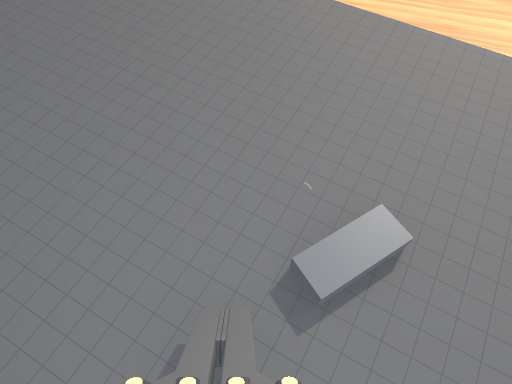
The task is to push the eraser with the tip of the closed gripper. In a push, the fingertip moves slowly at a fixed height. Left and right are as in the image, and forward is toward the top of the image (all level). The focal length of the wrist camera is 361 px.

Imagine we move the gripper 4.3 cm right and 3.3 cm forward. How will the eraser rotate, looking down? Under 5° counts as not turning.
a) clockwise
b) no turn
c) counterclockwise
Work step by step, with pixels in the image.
The push goes from [225, 320] to [317, 250].
In the image, it goes mostly right.
The center of mass is at [350, 252].
The push's line passes above the center of mass.
Pushing right, above the center of mass, turns it clockwise.
Answer: a
